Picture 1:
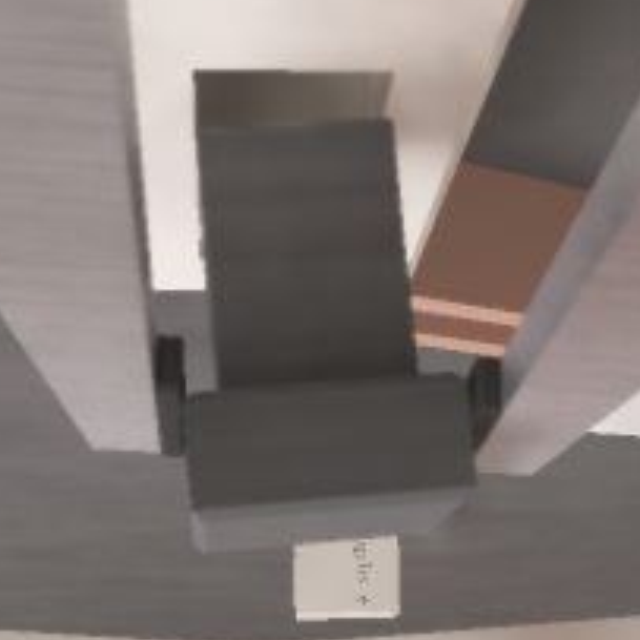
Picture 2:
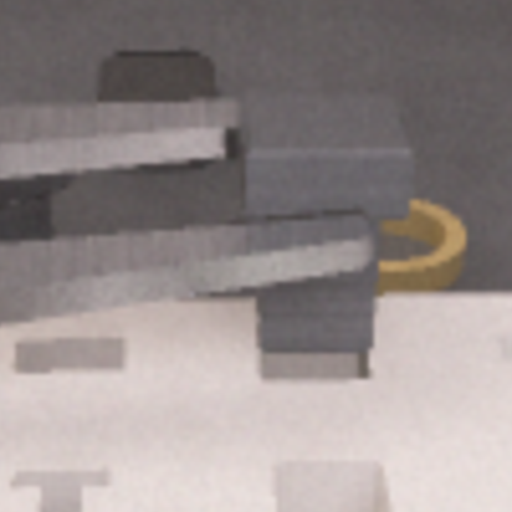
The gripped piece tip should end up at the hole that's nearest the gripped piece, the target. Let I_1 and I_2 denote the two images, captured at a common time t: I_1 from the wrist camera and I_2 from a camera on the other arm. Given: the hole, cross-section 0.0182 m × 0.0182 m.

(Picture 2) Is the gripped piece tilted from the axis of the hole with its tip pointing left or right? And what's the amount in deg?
Left, 0.7°
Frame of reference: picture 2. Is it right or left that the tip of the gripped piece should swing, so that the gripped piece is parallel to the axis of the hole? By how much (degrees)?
Right, 0.7°
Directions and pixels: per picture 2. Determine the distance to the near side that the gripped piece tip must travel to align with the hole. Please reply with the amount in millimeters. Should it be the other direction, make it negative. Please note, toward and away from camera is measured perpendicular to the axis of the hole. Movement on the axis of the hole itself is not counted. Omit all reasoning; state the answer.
0
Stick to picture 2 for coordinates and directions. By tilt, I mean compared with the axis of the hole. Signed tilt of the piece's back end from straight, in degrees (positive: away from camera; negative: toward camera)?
+4.5°
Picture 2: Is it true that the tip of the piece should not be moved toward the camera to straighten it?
Yes
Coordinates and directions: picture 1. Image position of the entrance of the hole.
[289, 112]
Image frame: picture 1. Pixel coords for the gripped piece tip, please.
[289, 157]
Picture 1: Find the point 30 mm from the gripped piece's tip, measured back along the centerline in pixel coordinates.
[319, 467]
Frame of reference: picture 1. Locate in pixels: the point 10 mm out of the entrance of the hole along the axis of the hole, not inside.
[291, 214]
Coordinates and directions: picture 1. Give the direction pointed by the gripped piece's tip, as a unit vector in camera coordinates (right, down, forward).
[-0.10, -0.99, 0.04]
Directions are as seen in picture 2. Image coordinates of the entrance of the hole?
[312, 350]
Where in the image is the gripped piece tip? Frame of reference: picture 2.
[312, 328]
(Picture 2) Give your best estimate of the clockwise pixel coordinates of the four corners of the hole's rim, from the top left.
[255, 322], [361, 320], [372, 379], [260, 381]
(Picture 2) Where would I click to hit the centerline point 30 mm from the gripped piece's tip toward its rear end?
[321, 156]
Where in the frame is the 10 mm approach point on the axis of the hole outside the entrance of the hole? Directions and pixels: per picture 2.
[314, 298]
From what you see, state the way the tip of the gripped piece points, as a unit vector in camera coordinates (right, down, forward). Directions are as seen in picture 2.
[0.00, 0.83, 0.55]
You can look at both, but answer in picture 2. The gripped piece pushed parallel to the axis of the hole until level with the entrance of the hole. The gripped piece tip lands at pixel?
[311, 350]
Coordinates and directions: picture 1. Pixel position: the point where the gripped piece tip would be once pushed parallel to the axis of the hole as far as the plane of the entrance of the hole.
[288, 111]
